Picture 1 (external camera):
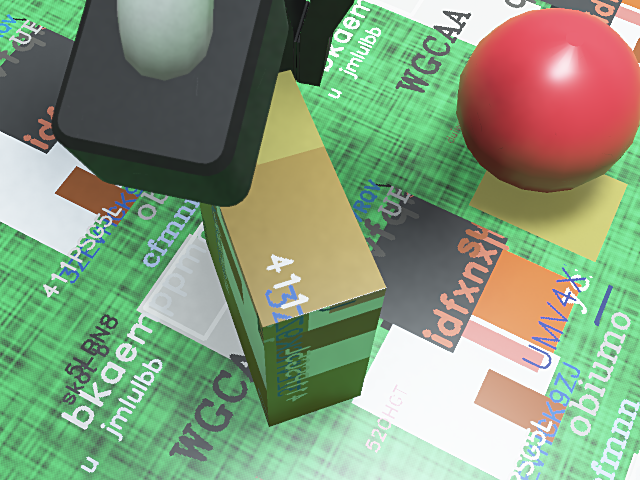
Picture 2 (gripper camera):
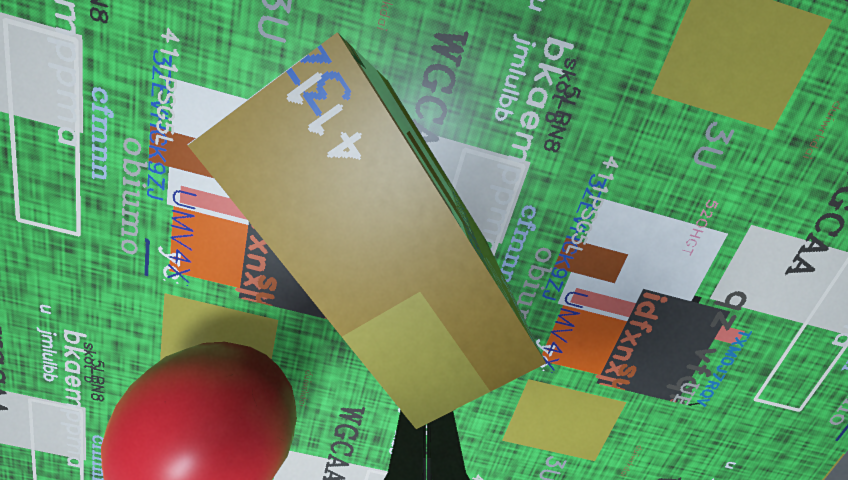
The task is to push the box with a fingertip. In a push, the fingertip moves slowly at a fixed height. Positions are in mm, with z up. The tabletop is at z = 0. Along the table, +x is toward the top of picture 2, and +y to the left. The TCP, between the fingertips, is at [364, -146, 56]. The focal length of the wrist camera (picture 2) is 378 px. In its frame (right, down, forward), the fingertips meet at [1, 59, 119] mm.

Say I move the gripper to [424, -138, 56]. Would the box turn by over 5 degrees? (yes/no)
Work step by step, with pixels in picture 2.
The push goes from [426, 427] to [396, 250].
In picture 2, it goes mostly up.
The center of mass is at [398, 211]. Projected to the push's height, it's at [394, 224].
The push's line passes through the center of mass.
Pushing up, through the center of mass, slides it with almost no turn.
Answer: no

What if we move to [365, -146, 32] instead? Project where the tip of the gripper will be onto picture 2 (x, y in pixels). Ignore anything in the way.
[426, 374]

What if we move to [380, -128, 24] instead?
[379, 328]

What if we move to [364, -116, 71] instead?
[318, 468]
